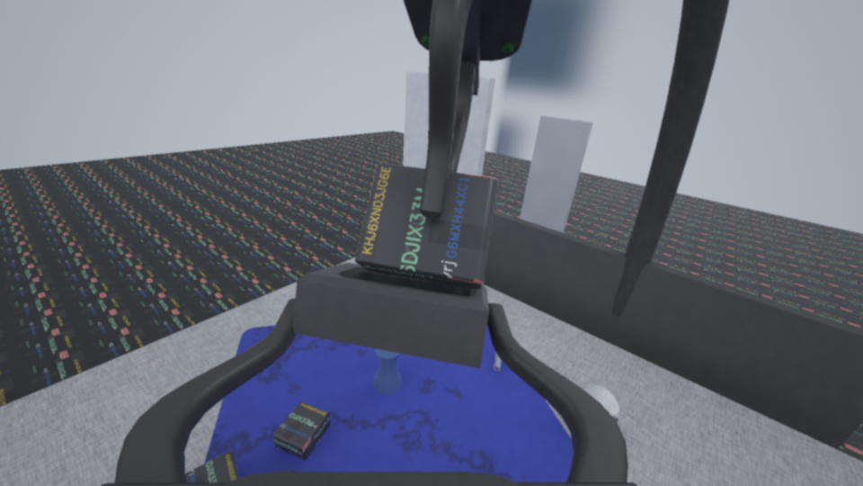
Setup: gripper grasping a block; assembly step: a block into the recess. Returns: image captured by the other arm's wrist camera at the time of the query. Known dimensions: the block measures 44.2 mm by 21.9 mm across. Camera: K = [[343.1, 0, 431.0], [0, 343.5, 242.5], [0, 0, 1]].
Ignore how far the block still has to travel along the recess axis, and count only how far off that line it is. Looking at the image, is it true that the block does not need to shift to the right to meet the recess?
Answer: Yes
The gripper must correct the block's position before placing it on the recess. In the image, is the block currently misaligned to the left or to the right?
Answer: To the right
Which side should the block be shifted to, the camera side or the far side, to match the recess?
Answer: The far side, 10.4 mm.
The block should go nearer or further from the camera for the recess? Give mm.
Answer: Further, 10.4 mm.
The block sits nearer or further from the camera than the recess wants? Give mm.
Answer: Nearer, 10.4 mm.
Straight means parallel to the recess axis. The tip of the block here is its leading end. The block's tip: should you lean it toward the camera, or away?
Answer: away
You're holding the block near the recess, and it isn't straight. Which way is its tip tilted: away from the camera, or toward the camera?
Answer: toward
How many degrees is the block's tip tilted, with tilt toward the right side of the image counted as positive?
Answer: -3.4°
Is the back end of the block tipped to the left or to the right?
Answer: right
